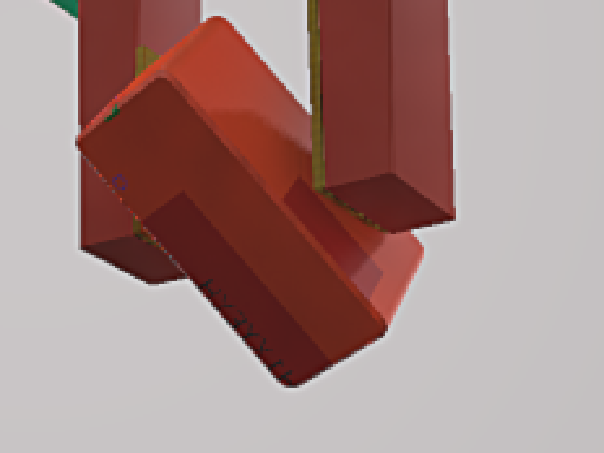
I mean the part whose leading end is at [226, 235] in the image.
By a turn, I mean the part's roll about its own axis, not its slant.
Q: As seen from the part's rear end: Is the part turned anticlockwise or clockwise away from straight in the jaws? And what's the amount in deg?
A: 19 deg clockwise
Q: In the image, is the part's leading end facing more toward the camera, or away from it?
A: Toward
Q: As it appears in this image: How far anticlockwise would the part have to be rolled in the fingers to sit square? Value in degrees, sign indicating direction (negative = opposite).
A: -19
